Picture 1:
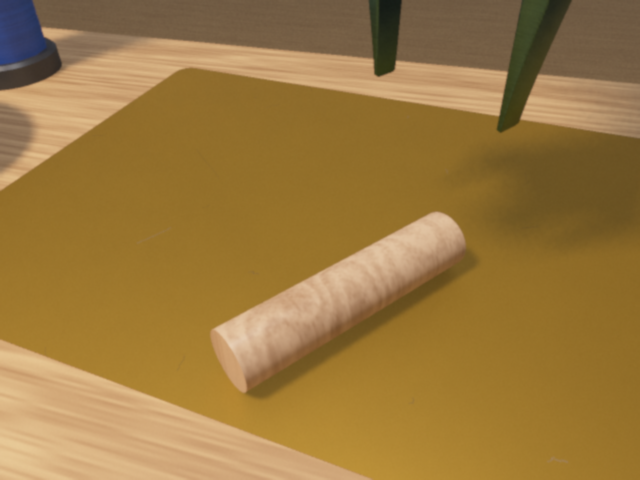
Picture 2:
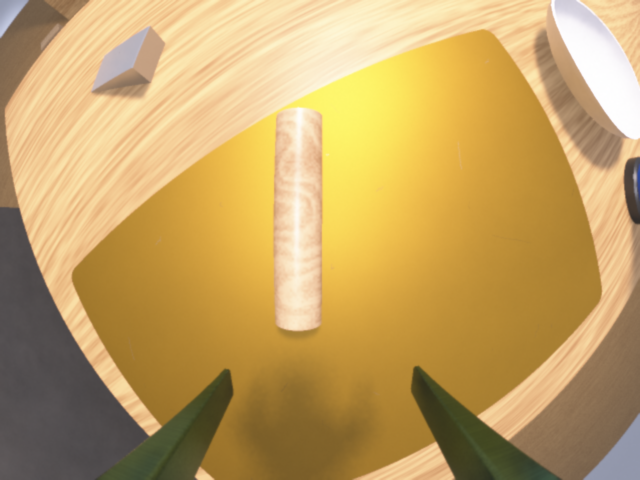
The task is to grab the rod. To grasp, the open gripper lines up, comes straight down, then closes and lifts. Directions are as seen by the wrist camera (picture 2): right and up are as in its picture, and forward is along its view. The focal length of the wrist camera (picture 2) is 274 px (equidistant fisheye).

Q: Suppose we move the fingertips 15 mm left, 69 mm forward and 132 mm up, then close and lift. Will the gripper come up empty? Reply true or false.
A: false

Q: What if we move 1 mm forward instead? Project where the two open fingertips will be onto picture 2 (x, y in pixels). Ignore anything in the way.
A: [232, 380] and [411, 377]

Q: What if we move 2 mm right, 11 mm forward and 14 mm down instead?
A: [246, 397] and [406, 393]

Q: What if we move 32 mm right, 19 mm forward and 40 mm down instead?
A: [311, 430] and [446, 416]

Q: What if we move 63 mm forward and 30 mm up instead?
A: [260, 285] and [382, 283]
